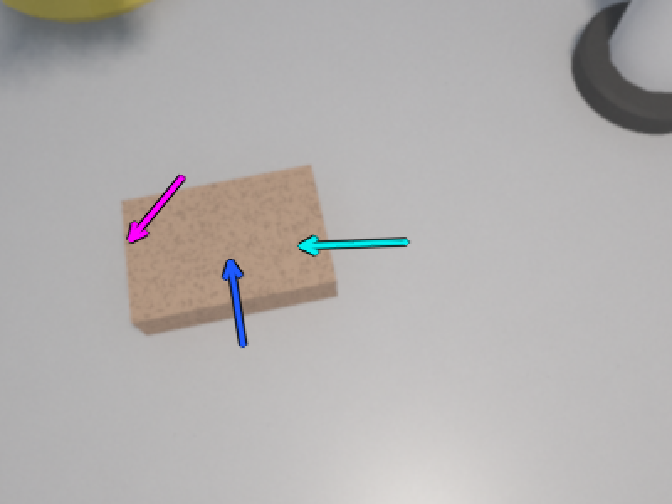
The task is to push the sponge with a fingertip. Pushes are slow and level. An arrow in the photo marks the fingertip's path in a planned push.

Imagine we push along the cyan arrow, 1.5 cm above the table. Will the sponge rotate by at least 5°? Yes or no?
No
